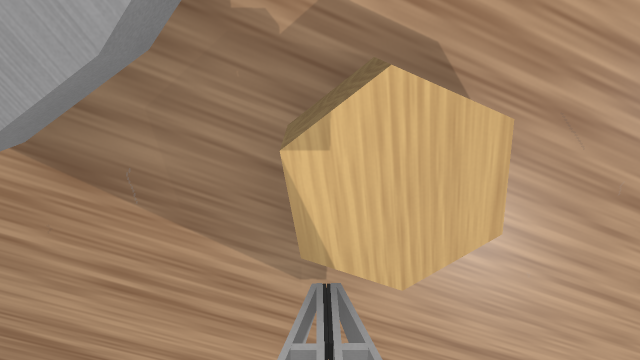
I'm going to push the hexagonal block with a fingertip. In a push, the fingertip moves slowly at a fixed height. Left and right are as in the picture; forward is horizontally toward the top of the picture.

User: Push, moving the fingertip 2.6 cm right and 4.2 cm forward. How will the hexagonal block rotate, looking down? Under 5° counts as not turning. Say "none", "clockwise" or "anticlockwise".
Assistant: anticlockwise

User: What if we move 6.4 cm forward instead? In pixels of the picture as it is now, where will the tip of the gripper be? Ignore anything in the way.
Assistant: (328, 100)
